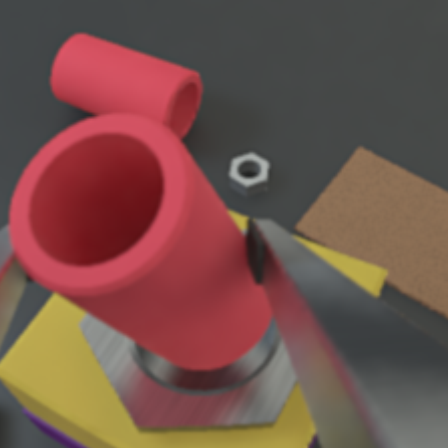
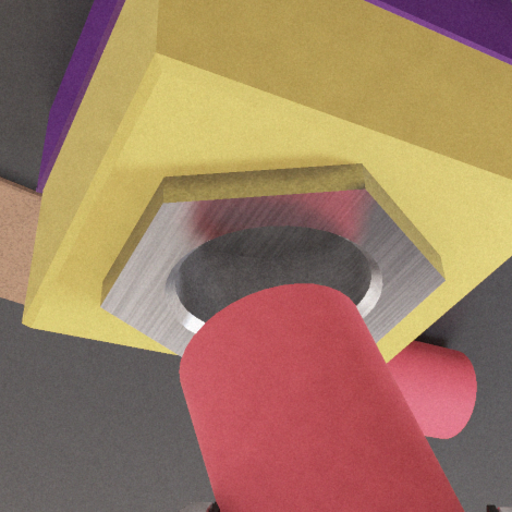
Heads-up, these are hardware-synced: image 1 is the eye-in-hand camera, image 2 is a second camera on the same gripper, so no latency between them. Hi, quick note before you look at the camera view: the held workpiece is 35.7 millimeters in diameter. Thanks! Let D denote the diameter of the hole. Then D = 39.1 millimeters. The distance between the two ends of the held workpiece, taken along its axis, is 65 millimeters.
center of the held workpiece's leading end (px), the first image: (205, 302)
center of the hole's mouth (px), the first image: (203, 322)
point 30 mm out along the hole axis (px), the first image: (198, 271)
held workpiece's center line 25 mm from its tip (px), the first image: (171, 271)
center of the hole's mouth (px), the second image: (275, 293)
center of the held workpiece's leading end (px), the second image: (273, 352)
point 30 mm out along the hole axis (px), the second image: (283, 434)
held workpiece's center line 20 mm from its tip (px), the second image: (308, 439)
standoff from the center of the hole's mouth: 13.6 mm
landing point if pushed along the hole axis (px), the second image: (270, 292)
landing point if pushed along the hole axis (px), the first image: (207, 323)
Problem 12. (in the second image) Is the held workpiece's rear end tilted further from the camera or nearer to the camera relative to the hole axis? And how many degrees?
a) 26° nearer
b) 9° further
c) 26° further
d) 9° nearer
d
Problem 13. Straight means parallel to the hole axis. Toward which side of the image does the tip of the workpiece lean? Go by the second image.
Left
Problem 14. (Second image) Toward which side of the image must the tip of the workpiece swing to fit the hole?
Right
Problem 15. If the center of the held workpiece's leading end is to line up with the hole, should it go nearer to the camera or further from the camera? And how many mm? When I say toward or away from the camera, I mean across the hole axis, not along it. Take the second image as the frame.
0.4 mm further
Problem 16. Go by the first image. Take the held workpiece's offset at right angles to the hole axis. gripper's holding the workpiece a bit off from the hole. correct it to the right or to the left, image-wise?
to the left
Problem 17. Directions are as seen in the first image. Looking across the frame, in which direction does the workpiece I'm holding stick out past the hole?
To the right.
